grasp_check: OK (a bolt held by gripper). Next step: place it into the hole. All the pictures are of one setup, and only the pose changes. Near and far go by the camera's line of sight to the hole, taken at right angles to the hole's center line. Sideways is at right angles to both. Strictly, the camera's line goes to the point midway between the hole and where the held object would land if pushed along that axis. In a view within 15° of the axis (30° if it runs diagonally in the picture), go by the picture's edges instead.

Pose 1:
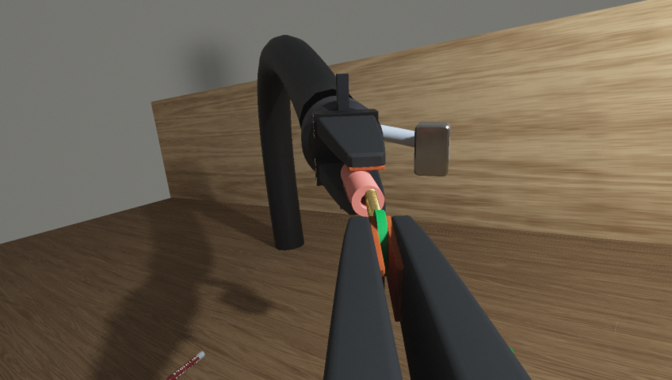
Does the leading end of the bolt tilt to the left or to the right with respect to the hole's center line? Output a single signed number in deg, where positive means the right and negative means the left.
7
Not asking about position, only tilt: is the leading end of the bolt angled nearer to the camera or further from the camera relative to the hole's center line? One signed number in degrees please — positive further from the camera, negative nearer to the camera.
-3
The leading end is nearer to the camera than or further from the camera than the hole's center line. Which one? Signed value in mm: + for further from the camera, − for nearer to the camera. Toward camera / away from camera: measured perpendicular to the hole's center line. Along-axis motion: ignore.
-4.6
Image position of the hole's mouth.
(368, 201)

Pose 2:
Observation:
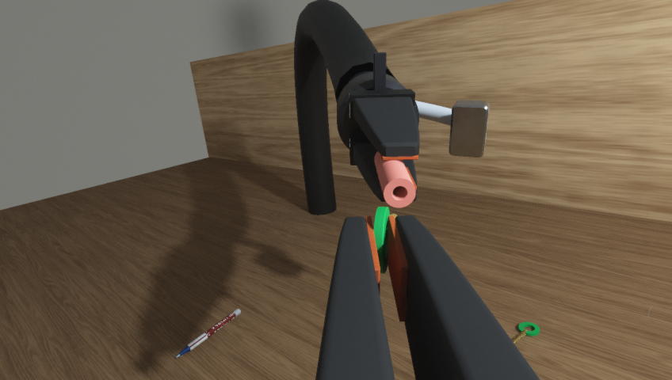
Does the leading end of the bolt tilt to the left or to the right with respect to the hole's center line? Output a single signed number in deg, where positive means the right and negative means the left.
7
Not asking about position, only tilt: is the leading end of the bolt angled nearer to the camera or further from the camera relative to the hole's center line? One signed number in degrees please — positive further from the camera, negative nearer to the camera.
20
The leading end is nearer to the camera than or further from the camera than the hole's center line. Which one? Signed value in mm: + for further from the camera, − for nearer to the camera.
4.3
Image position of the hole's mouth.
(399, 193)

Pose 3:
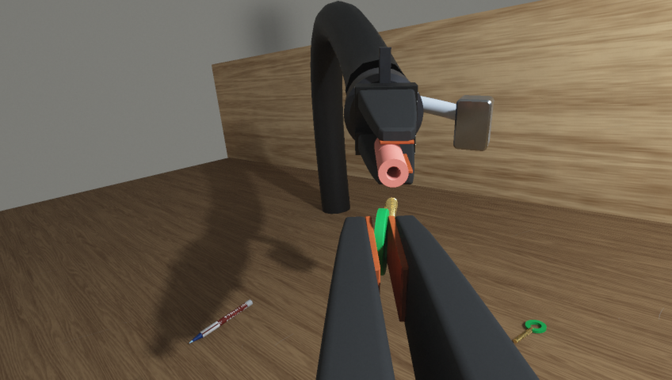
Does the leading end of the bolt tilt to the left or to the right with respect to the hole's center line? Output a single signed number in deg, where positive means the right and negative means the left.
8
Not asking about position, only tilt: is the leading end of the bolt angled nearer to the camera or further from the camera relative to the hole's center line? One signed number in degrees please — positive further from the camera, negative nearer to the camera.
7
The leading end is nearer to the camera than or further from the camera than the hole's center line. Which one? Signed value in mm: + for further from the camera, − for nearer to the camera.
2.9
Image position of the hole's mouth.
(393, 173)

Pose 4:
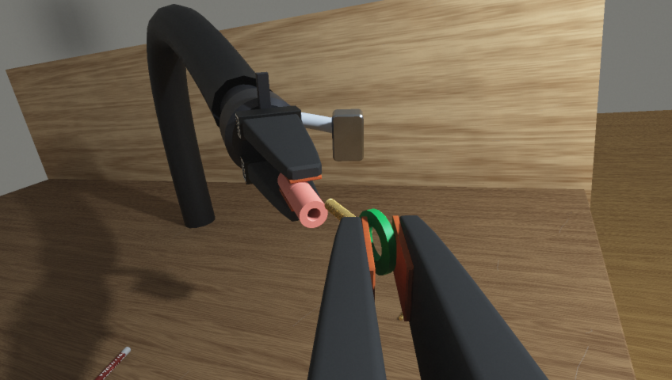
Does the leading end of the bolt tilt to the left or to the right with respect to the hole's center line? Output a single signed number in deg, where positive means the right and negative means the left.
-4
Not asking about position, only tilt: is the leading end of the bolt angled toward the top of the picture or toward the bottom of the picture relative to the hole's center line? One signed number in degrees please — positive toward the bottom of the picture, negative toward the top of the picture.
5
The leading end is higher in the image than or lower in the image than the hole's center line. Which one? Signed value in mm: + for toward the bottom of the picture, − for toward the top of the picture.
-16.7
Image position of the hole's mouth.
(313, 214)

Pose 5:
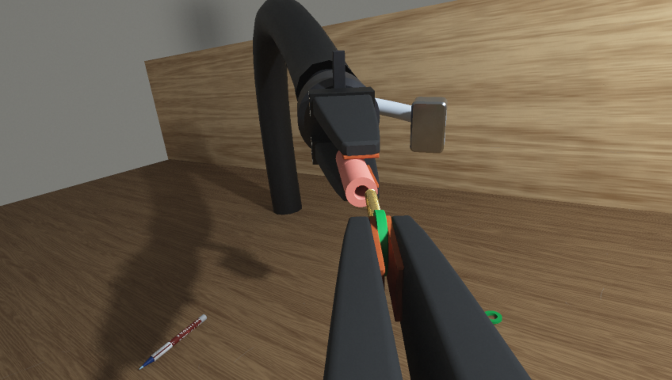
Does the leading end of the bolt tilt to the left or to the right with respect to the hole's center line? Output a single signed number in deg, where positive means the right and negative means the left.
5
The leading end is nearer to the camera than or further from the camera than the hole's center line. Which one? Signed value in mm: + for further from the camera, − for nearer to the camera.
-2.8
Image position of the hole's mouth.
(361, 192)

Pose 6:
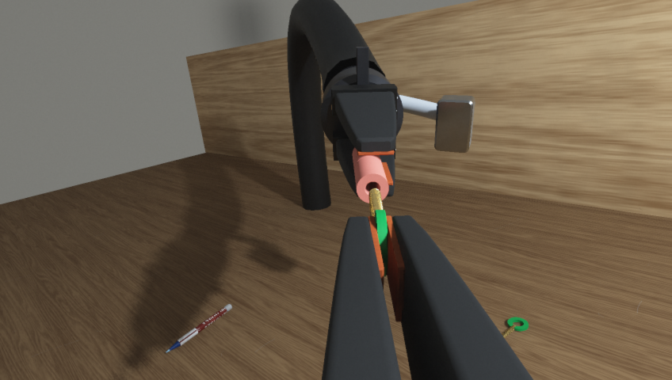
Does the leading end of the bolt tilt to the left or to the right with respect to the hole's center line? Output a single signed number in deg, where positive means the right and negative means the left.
2
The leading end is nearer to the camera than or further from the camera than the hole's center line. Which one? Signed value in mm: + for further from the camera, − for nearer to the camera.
-2.4
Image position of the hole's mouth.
(372, 188)

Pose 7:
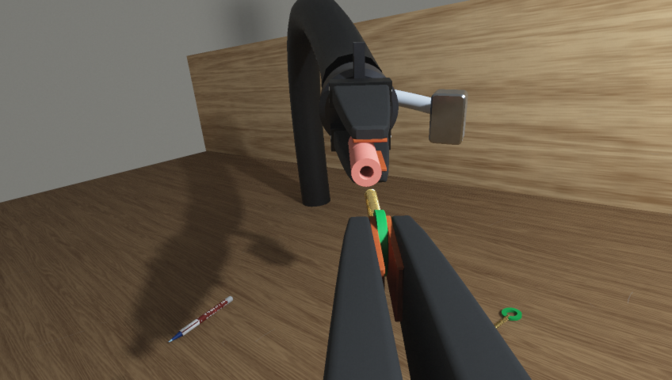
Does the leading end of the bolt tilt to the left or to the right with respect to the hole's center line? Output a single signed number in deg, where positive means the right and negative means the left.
0
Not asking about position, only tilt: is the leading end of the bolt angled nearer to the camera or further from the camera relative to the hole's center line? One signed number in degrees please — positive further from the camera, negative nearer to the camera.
0
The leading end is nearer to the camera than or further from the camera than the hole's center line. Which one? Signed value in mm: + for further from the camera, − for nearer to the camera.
0.0
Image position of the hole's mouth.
(366, 172)

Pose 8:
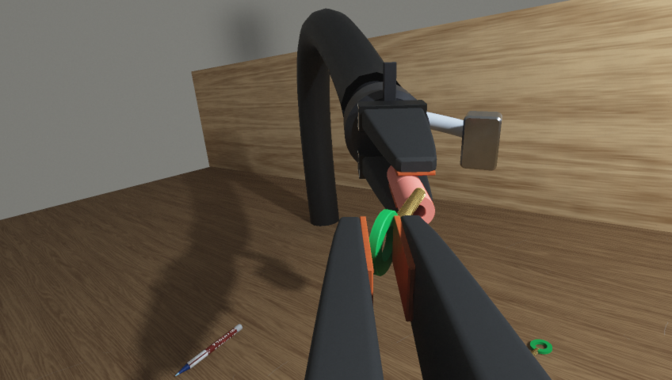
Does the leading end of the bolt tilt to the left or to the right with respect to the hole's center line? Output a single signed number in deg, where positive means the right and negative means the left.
27
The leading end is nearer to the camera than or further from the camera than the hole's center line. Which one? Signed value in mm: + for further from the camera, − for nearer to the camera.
-8.0
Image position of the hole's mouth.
(417, 212)
